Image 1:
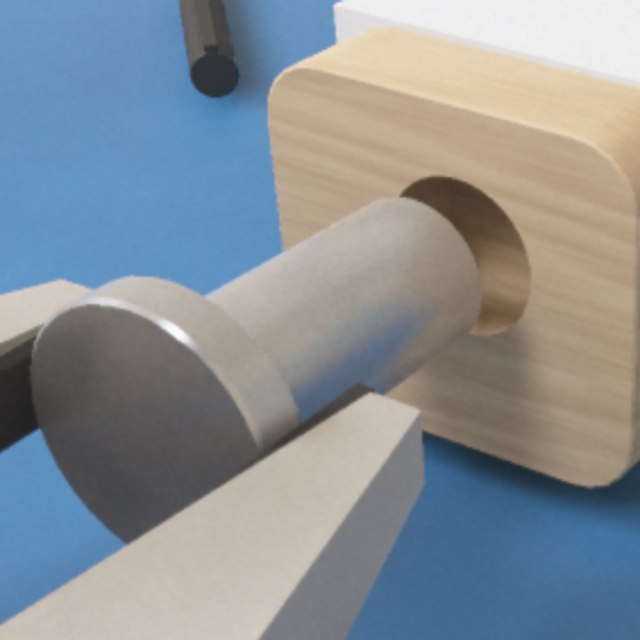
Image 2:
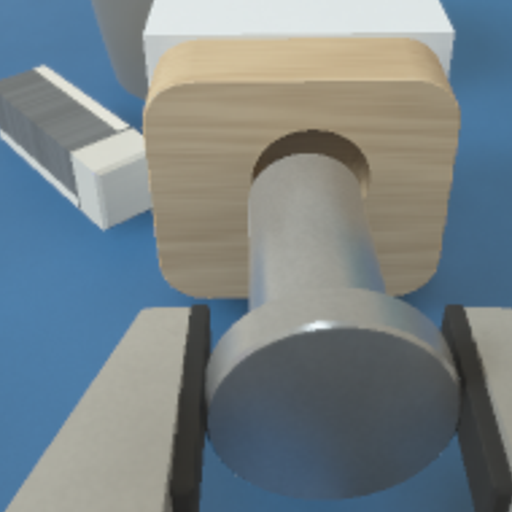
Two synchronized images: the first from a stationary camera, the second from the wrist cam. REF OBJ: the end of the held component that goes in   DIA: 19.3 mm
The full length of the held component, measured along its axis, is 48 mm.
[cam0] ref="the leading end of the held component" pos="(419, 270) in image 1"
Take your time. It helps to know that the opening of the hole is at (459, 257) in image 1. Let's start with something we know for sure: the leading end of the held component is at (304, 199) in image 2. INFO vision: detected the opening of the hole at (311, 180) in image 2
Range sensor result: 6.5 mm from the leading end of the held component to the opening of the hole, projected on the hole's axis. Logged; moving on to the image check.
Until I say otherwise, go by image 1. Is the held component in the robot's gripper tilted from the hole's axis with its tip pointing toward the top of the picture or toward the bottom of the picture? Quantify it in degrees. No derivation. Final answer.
down, 1 degree
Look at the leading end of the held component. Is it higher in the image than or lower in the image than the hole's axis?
higher
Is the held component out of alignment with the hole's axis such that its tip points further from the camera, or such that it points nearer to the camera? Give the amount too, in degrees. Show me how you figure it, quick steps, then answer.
Tip at (419, 270)
30 mm back along its center line: (260, 371)
If it were straight, that would be at (255, 381)
The difference has a component of 9.4 px nearer to the camera
At about 5.78 px/mm, that's 9.4 / 5.78 = 1.6 mm
Its tail end leans asin(1.6 / 30) = 3° that way, so its tip points further from the camera
Final answer: further, 3 degrees
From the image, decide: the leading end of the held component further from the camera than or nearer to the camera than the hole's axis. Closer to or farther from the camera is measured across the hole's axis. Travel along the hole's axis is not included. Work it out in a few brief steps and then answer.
Image 1: tip at (419, 270), hole at (459, 257)
Image 2: tip at (304, 199), hole at (311, 180)
Let g be the gap along the axis, d the offset away from image 1's camera, and s the offset downward in image 1
s ≈ -1.4 mm
In image 1 it looks 5.0 mm out along the axis: 0.69 g + 0.72 d = 5.0
In image 2 it looks -1.4 mm across the axis (right is positive): -0.81 d + 0.59 s = -1.4
Solving: g = 6.5 mm, d = 0.7 mm
Final answer: further
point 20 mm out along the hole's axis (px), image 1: (360, 325)
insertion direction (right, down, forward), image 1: [0.48, -0.52, 0.71]
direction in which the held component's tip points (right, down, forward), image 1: [0.45, -0.49, 0.75]
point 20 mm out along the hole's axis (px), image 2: (317, 253)
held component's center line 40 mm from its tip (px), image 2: (327, 373)
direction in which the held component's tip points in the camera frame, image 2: [-0.03, -0.54, 0.84]
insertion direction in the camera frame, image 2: [-0.01, -0.58, 0.82]
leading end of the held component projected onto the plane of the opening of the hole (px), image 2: (303, 177)
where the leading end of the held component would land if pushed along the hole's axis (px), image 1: (449, 250)
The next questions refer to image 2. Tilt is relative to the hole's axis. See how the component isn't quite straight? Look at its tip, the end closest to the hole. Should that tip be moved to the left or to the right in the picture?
Right
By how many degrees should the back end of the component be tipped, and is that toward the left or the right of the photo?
2°, toward the left.
